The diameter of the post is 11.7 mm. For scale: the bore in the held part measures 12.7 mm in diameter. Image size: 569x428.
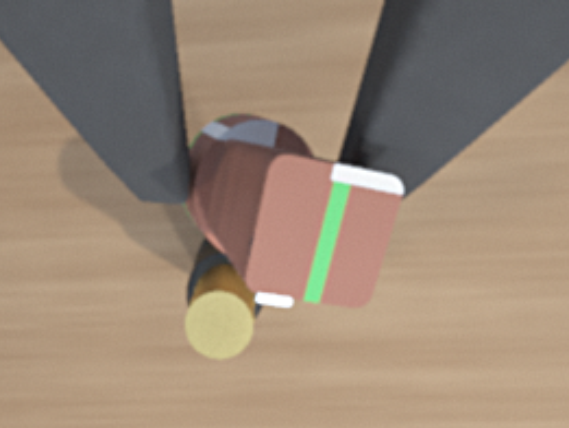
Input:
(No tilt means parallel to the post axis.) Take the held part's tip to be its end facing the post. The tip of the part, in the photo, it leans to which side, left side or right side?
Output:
left
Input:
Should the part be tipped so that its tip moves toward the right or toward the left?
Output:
Its tip should move toward the right.
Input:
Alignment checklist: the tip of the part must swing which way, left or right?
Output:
right
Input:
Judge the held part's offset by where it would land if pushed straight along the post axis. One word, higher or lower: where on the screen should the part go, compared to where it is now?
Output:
lower
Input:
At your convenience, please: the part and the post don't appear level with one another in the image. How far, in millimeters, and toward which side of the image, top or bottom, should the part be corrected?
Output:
Toward the bottom, 23 mm
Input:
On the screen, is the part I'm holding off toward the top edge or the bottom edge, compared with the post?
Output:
top
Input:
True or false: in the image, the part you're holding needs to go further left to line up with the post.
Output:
True
